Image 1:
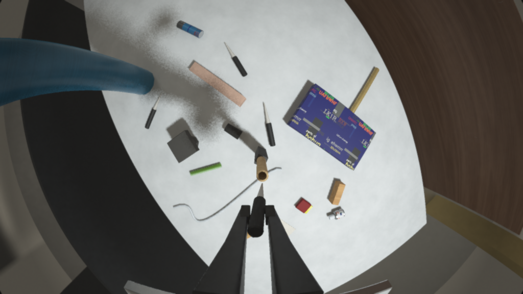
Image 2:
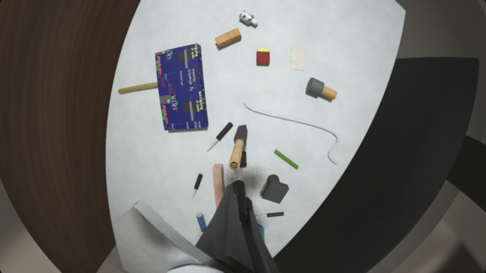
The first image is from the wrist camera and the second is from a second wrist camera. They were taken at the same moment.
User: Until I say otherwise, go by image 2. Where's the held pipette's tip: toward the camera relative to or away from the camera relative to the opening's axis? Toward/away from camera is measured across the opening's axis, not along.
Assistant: Toward
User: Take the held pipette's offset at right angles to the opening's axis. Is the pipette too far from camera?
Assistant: No
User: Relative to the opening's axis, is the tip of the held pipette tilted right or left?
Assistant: Left
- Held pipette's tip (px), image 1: (262, 183)
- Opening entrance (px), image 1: (262, 175)
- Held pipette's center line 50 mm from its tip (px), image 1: (258, 206)
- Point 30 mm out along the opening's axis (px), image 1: (263, 185)
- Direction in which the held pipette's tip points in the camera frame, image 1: [0.06, -0.21, 0.98]
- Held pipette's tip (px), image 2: (238, 164)
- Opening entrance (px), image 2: (234, 165)
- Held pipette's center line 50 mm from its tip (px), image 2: (239, 190)
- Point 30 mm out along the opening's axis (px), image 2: (230, 178)
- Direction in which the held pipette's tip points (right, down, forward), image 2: [-0.04, -0.32, 0.94]
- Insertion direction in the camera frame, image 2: [0.06, -0.30, 0.95]
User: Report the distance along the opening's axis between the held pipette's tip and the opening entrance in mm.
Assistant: Hard to tell from this far: roughly 0 to 11 mm. A closer look would settle it.
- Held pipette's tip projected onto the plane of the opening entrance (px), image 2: (238, 162)
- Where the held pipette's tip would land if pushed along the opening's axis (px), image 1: (262, 181)
